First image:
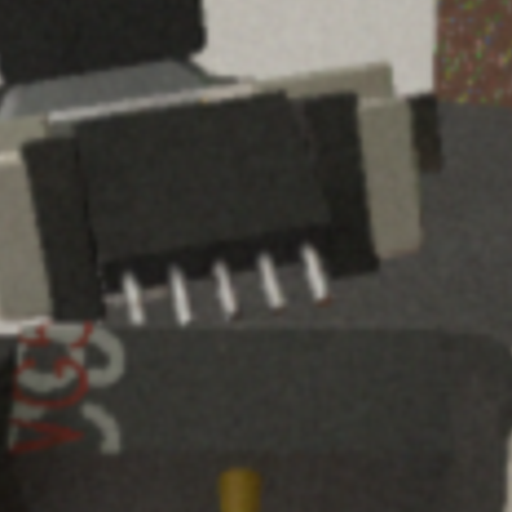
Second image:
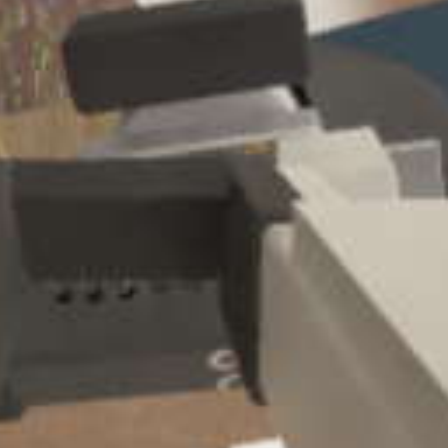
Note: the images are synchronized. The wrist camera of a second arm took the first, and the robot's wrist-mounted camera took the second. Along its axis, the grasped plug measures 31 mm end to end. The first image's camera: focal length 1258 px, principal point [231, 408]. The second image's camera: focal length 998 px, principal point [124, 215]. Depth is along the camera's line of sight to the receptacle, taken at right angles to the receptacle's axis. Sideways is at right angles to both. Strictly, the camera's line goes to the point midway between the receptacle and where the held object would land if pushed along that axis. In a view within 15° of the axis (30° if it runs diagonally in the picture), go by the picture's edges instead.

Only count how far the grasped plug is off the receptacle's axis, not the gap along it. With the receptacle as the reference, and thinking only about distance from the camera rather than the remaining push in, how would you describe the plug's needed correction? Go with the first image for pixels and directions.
Closer to the camera

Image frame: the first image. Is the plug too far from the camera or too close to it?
Too far from the camera, by 2.2 mm.

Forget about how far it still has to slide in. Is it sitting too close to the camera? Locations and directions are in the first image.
No

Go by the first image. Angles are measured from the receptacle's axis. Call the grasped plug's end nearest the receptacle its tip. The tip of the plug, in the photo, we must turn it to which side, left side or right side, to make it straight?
left

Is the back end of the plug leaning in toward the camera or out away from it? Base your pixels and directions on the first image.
away
